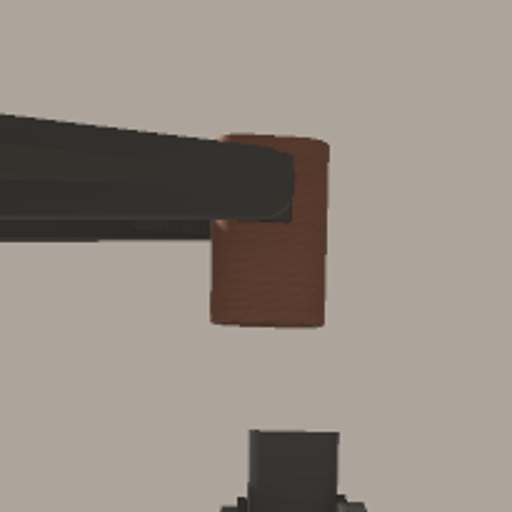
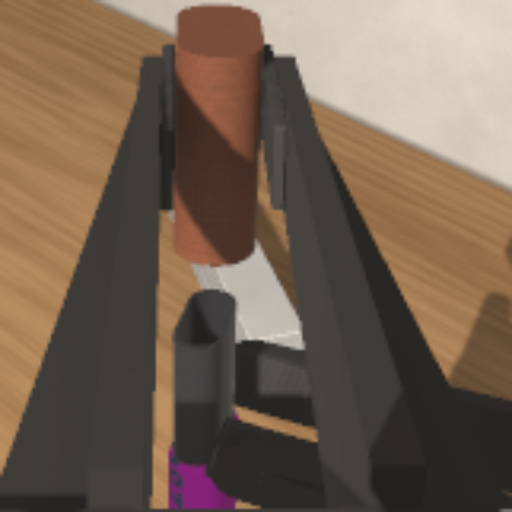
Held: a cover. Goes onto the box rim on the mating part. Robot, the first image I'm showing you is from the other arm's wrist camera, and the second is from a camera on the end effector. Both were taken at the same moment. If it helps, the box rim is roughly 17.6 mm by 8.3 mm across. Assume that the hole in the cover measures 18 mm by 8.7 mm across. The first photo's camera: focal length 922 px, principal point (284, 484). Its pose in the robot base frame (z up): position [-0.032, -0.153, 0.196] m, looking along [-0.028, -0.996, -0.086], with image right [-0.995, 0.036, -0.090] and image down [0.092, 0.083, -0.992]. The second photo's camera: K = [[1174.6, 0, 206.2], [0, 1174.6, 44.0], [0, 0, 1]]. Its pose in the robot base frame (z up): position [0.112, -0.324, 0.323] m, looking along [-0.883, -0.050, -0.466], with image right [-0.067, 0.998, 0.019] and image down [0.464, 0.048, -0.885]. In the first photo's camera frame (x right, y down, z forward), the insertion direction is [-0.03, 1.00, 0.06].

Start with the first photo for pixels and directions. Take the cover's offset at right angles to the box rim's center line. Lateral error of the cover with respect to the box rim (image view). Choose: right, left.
Left
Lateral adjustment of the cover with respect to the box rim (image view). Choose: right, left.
Right
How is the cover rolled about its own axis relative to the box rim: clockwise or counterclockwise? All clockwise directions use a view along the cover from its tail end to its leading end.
counterclockwise
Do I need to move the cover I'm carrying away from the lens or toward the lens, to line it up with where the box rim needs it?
I need to move it away from the lens.
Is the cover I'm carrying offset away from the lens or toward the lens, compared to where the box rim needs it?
It's offset toward the lens.
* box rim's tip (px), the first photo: (294, 431)
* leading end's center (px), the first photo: (267, 324)
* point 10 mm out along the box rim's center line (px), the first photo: (295, 379)
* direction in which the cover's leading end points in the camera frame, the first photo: [-0.02, 1.00, 0.08]
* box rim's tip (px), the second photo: (205, 318)
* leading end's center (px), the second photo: (213, 229)
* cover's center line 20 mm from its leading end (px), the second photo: (216, 113)
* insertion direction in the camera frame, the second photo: [-0.01, 0.93, 0.36]
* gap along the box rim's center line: 20.2 mm
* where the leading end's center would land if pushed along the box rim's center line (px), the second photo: (211, 338)
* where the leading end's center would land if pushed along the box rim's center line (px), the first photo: (264, 430)
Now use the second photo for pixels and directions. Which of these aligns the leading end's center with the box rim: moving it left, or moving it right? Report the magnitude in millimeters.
1.1 mm left
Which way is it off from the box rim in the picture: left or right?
Right
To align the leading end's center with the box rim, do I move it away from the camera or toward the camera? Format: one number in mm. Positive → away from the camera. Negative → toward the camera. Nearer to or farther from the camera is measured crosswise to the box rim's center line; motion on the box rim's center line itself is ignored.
5.8
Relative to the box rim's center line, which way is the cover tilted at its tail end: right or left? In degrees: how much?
1° right
